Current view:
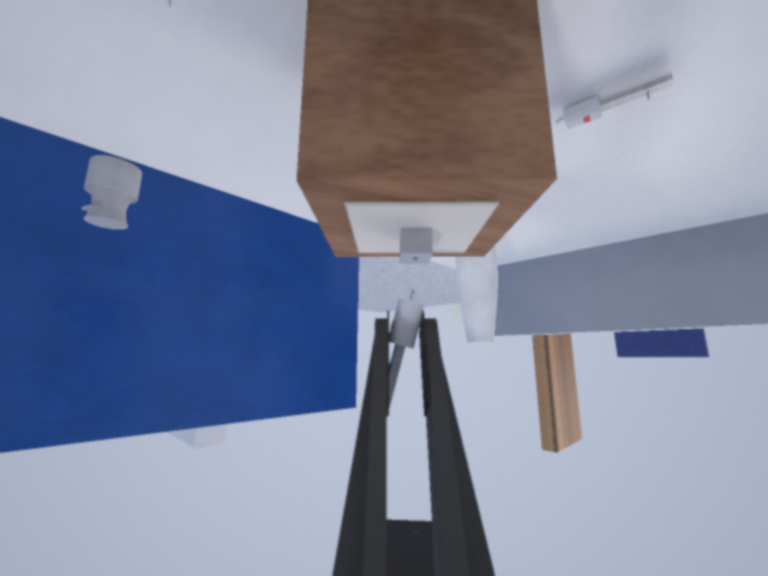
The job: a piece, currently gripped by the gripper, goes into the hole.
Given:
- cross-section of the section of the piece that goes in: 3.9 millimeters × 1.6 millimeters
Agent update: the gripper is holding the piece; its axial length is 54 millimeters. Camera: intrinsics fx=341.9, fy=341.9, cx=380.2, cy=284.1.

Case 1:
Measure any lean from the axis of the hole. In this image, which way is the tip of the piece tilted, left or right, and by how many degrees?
Right, 15 degrees
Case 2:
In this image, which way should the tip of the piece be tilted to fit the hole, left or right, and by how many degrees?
Left, 15 degrees
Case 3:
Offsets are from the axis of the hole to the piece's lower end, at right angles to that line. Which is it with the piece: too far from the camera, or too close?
Too far from the camera, 3.1 mm.
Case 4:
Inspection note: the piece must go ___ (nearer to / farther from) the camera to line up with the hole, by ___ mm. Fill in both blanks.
Nearer to, 3.1 mm
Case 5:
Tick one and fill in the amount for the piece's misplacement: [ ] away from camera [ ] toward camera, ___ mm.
Away from camera, 3.1 mm
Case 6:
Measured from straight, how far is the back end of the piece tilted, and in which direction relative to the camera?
4°, away from the camera
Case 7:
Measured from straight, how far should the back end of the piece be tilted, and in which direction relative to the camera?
4°, toward the camera
